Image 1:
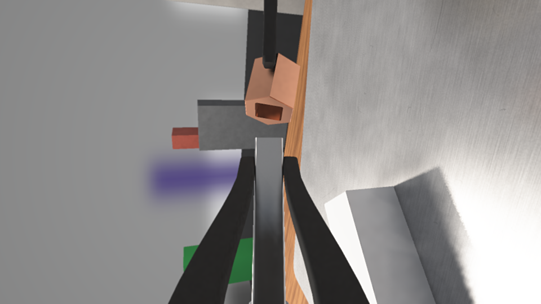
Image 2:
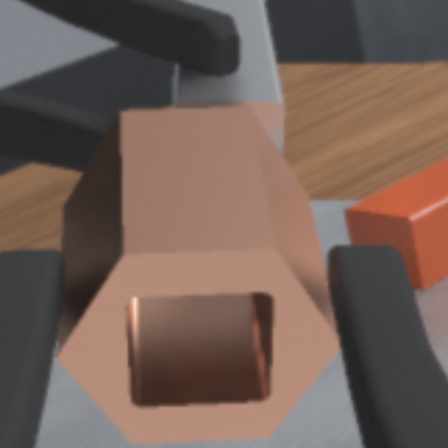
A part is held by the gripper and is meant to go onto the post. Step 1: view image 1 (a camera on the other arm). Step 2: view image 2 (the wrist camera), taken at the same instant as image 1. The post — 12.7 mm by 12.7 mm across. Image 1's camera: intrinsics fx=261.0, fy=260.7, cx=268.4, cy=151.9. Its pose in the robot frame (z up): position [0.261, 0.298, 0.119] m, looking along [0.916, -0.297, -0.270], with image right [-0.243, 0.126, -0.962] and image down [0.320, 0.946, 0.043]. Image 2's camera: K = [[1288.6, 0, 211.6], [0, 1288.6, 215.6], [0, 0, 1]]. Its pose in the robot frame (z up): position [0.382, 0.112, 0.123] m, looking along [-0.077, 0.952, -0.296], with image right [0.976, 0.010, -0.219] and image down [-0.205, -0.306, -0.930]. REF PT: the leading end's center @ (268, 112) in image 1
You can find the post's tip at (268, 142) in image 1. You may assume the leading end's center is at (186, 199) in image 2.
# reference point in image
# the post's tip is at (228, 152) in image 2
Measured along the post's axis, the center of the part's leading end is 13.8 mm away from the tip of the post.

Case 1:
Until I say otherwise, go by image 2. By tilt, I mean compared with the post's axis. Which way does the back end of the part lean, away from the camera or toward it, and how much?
Away from the camera, 10 degrees.

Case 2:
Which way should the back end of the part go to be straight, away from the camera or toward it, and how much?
Toward the camera, 10 degrees.

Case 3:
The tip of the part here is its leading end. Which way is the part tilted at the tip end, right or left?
Left

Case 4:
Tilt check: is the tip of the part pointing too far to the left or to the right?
left

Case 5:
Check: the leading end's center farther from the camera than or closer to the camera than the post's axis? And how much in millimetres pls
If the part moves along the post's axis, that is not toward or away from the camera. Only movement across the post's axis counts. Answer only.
0.4 mm closer

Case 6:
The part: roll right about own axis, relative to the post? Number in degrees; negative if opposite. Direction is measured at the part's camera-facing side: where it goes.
-2

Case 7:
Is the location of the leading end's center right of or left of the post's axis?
left

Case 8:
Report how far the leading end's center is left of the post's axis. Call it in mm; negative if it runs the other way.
4.8
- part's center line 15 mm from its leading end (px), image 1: (273, 86)
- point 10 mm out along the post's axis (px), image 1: (268, 123)
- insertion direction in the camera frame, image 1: [0.00, 0.94, -0.33]
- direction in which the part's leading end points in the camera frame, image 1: [-0.17, 0.91, -0.38]
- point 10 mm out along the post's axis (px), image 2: (230, 187)
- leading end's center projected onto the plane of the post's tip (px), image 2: (186, 150)
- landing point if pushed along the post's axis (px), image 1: (268, 138)
